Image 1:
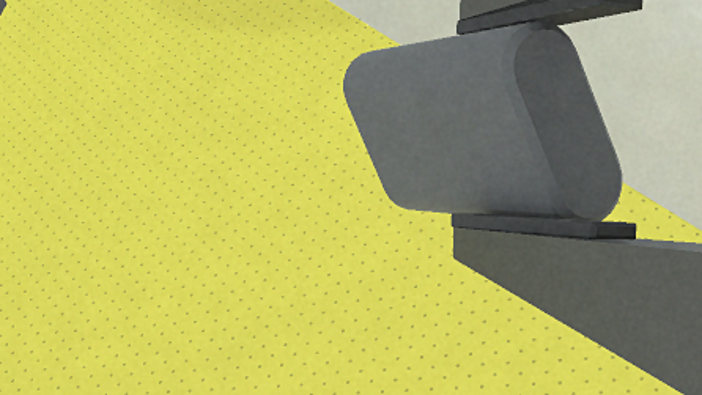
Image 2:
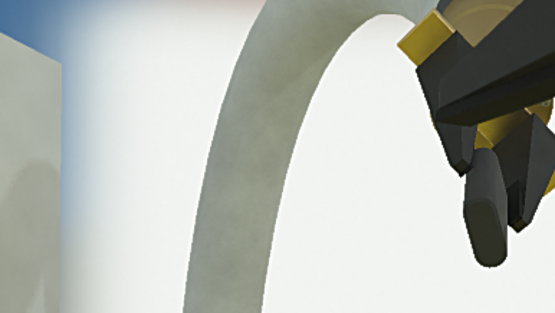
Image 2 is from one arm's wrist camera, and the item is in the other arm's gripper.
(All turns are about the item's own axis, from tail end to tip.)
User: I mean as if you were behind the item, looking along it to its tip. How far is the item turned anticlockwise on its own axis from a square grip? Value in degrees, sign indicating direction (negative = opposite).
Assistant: 28

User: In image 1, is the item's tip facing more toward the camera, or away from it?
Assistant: Away

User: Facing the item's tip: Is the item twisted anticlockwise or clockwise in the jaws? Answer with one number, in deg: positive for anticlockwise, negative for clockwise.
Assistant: -28

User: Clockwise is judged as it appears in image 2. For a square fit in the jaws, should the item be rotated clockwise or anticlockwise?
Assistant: Anticlockwise

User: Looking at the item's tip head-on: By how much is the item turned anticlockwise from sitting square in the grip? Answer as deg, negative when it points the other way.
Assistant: -28
